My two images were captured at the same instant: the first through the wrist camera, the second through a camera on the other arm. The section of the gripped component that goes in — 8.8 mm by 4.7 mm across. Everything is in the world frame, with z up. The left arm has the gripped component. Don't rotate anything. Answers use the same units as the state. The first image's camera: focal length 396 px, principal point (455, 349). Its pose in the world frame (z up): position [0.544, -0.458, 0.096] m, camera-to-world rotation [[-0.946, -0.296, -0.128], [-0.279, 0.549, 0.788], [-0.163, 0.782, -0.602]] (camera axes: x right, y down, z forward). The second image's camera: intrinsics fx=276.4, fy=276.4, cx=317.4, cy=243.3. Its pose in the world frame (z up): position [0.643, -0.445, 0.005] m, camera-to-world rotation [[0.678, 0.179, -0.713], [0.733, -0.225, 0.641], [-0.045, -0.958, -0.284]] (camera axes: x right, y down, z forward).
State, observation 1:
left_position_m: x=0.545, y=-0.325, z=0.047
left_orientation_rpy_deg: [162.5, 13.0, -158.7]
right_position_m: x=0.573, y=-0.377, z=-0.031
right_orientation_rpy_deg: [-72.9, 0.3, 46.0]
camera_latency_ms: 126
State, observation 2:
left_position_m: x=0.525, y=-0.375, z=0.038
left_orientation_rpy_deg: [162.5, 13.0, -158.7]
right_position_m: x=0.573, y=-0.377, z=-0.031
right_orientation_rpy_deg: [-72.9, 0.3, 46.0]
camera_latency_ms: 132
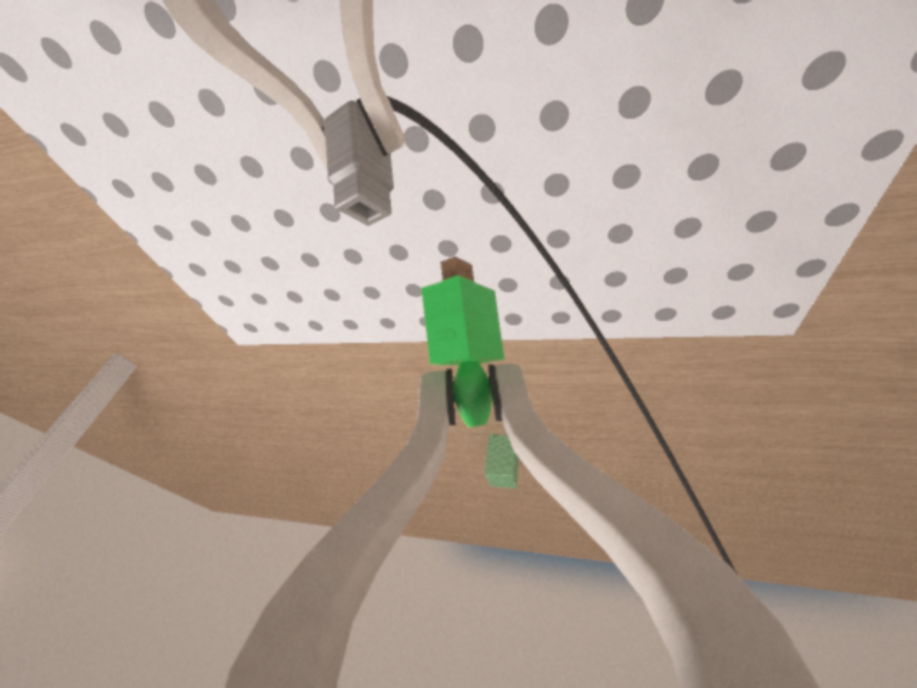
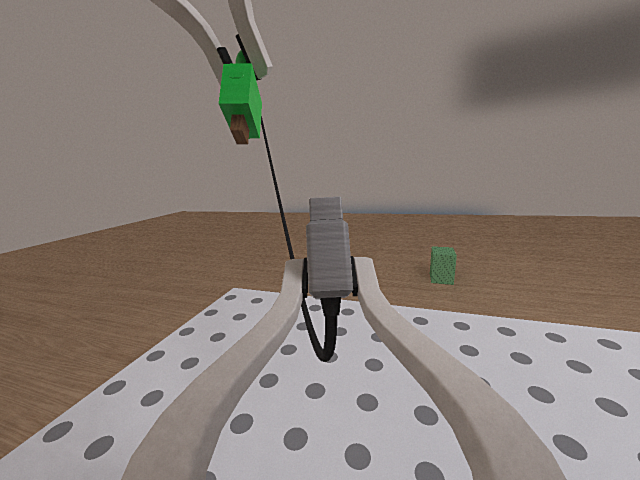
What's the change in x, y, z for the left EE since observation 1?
x=-0.020, y=-0.050, z=-0.009
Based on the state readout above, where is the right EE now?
x=0.573, y=-0.377, z=-0.031
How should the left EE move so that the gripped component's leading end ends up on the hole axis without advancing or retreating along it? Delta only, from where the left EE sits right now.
x=0.020, y=0.025, z=-0.001
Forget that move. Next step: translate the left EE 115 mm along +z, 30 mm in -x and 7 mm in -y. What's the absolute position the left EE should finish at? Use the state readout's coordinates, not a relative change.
x=0.495, y=-0.382, z=0.153
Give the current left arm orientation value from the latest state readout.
[162.5, 13.0, -158.7]
